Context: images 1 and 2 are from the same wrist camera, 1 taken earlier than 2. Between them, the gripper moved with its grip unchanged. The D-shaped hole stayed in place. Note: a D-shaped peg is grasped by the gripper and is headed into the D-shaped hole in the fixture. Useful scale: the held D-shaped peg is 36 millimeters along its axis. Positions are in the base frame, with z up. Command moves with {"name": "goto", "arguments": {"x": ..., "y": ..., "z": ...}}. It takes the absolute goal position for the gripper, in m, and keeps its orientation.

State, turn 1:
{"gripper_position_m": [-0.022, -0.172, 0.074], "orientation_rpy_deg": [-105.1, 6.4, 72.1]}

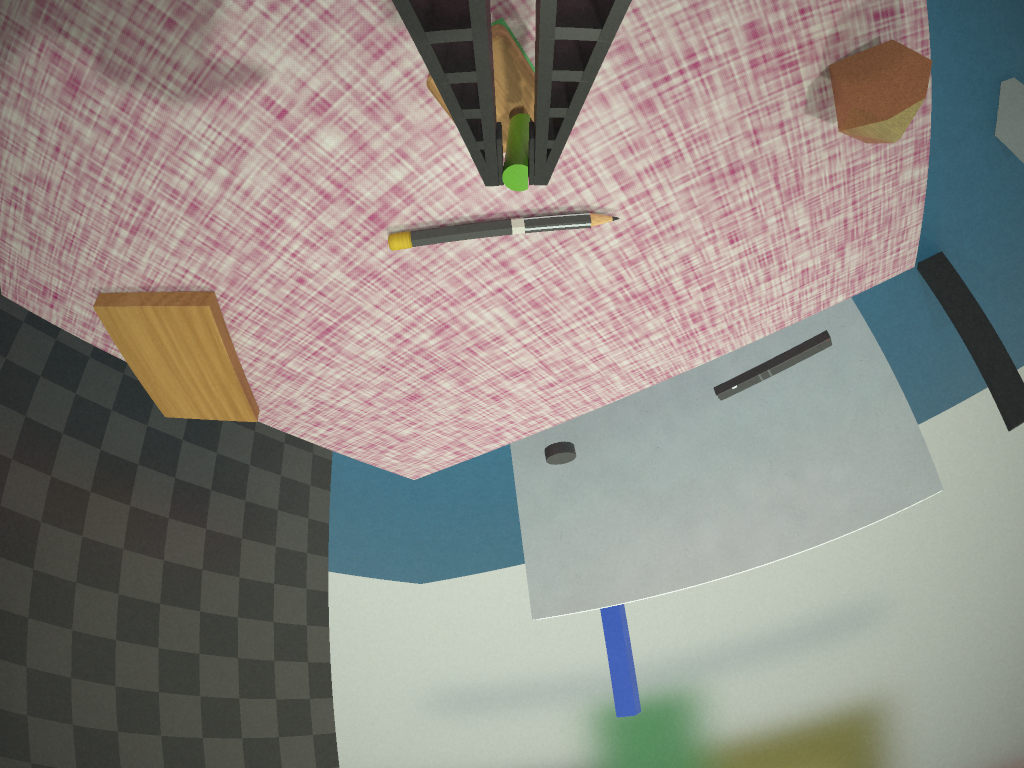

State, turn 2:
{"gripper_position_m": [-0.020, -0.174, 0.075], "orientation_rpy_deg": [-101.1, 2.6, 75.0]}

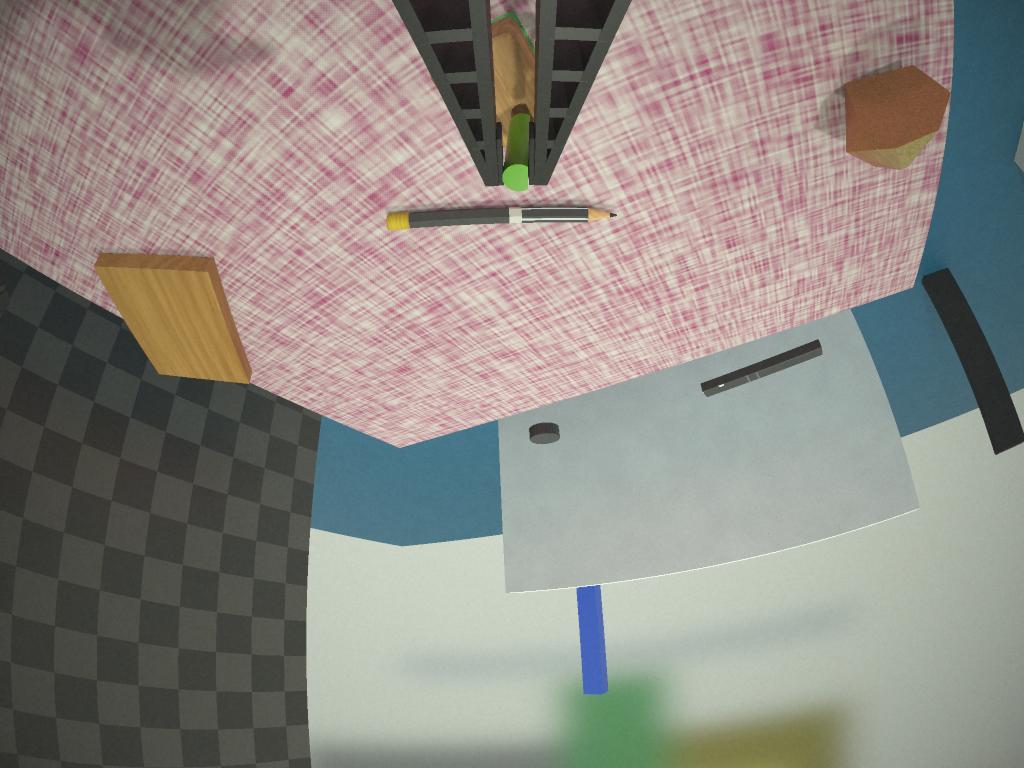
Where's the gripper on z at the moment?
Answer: 0.075
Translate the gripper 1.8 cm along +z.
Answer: {"name": "goto", "arguments": {"x": -0.020, "y": -0.174, "z": 0.093}}
